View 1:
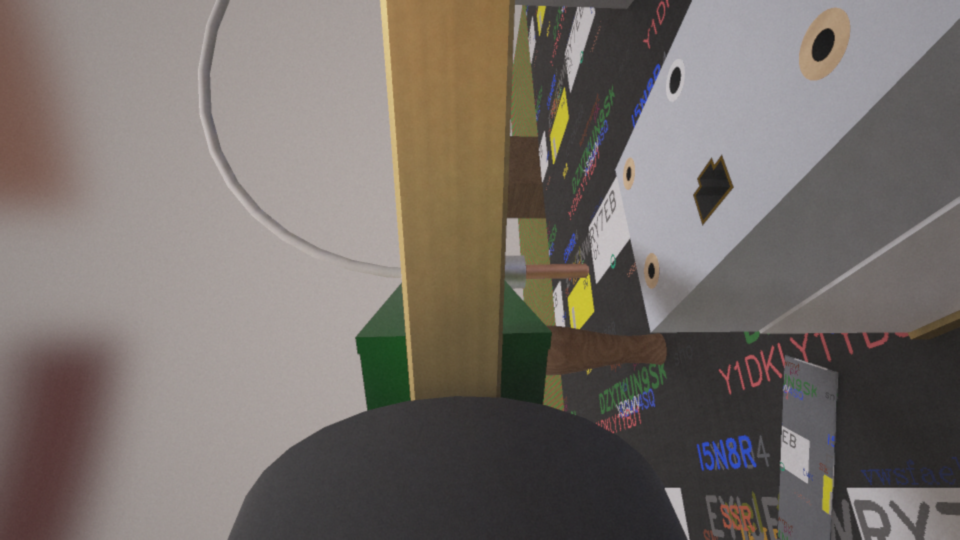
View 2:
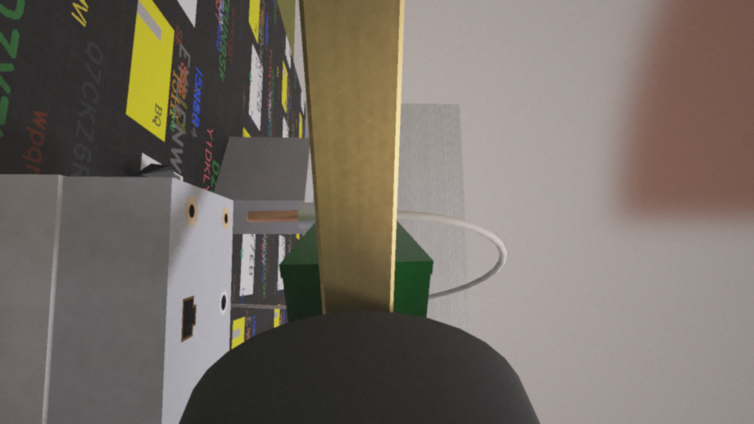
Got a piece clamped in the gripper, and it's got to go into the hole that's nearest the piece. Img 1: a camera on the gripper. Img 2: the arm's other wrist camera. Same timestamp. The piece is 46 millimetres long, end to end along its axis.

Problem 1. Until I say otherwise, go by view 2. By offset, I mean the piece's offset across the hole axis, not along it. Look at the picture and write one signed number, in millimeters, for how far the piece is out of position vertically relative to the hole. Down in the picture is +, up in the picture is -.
+1.9 mm
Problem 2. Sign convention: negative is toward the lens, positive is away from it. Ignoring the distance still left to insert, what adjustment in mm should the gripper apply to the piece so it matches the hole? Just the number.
1.2
